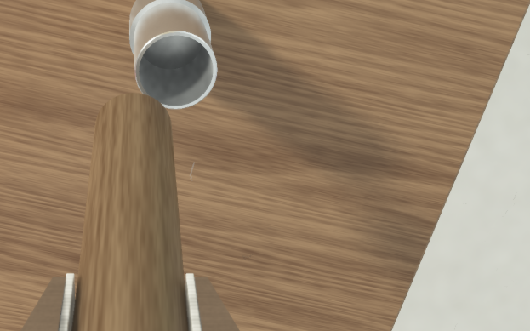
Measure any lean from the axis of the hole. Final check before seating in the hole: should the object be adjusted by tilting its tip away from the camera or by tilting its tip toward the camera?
It should be adjusted by tilting its tip 4° away from the camera.
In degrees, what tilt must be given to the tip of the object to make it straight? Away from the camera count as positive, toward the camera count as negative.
+4°
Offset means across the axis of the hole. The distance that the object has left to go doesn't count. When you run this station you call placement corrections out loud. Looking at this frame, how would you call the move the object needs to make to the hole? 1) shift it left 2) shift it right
2
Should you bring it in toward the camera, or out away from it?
In toward the camera
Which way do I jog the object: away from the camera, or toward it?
toward
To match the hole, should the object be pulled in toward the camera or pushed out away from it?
Pulled in
